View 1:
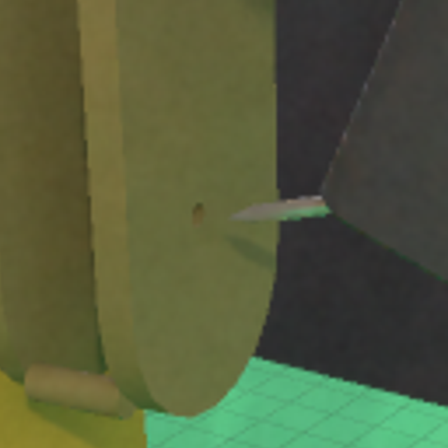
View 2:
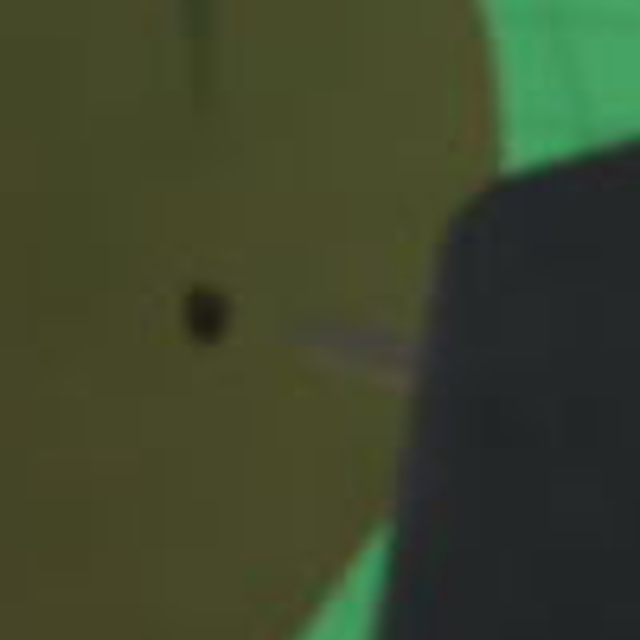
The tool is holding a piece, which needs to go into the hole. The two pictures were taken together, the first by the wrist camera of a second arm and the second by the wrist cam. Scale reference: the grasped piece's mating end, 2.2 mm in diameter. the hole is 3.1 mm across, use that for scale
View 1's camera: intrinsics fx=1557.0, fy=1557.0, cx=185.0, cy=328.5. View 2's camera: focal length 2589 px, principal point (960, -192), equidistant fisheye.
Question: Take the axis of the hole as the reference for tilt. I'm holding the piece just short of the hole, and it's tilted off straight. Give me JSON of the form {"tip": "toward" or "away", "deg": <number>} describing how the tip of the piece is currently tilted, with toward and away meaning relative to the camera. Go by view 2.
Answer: {"tip": "away", "deg": 11}
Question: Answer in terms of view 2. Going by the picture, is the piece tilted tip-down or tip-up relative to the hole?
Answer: tip-up
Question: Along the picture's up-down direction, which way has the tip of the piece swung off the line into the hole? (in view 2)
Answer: Upward
